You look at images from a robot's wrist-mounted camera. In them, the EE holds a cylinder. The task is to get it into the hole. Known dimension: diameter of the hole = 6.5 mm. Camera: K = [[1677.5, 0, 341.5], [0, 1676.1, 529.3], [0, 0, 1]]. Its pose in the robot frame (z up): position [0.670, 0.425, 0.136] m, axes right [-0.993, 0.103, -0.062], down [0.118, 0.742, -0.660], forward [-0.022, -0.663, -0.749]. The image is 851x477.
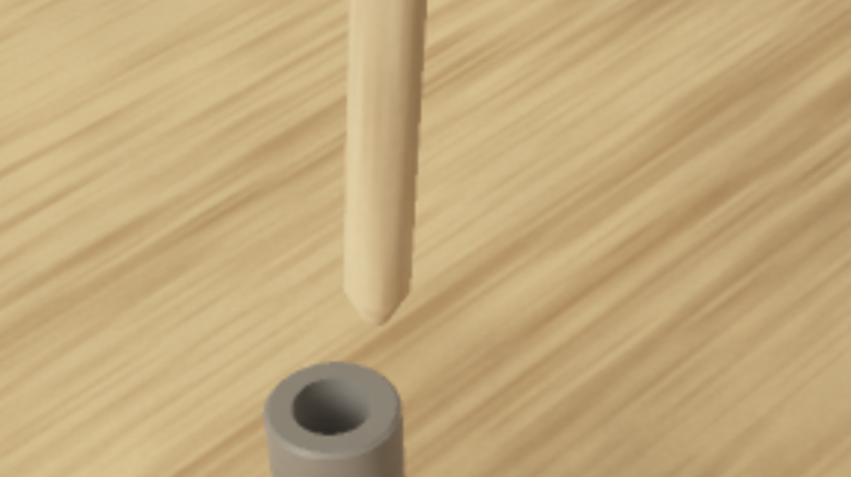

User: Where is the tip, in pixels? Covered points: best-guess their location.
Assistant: (375, 317)
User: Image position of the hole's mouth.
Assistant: (332, 406)
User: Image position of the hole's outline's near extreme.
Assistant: (333, 435)
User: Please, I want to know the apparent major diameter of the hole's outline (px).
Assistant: 81 px
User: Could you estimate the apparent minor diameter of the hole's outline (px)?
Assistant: 57 px
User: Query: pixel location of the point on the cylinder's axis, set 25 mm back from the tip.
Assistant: (387, 19)
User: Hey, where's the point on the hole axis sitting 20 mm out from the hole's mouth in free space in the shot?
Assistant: (313, 205)
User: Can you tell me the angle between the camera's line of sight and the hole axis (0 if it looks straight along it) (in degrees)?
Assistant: 46 degrees
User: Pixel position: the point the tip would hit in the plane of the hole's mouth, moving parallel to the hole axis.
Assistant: (380, 396)
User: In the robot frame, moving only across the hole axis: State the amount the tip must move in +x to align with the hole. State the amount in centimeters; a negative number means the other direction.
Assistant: 0.40
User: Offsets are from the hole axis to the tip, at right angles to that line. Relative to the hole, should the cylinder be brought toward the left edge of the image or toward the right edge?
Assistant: It should be brought toward the left edge.
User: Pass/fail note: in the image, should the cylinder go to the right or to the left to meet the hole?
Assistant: To the left
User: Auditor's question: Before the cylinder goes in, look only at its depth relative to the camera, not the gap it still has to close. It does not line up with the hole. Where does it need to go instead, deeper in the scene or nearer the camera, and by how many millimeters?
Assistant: Nearer the camera, 0.6 mm
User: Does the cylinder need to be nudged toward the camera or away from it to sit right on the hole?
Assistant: Toward it
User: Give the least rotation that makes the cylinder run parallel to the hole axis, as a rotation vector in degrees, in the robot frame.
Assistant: [-2, 5, 0]
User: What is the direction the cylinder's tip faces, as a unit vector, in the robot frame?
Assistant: [0.08, 0.04, -1.00]
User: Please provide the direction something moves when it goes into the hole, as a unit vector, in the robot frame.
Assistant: [0.00, 0.00, -1.00]
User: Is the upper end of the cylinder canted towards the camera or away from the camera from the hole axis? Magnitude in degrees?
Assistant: away, 2 degrees
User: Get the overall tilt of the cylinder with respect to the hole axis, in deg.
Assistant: 5 degrees
